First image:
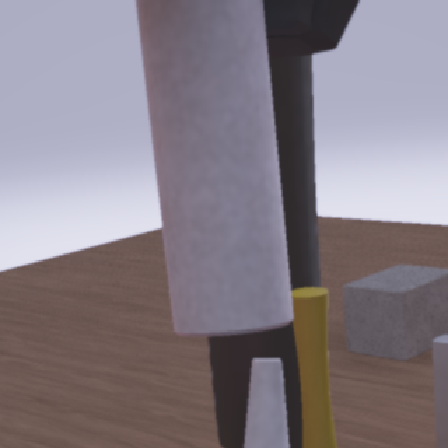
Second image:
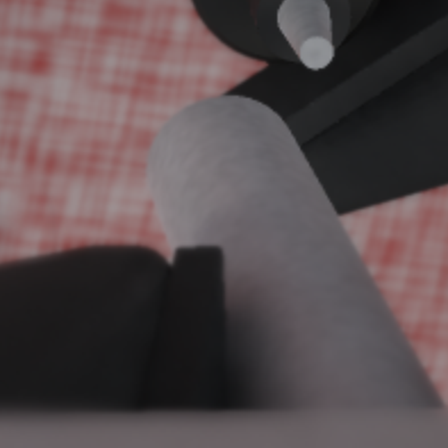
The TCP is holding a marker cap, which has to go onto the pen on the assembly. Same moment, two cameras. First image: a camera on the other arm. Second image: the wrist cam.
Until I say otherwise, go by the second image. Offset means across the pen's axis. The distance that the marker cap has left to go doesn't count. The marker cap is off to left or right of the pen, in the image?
Left

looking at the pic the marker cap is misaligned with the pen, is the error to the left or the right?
to the left

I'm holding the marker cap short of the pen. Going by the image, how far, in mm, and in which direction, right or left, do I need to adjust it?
7.1 mm, right

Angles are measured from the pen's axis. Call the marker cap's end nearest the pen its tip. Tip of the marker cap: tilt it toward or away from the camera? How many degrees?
Away, 4°

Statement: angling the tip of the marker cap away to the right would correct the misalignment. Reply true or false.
true

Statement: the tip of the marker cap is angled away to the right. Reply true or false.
false

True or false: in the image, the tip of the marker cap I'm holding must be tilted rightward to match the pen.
True

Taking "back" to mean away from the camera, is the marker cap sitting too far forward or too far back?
too far back

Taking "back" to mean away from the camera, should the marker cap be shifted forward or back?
forward
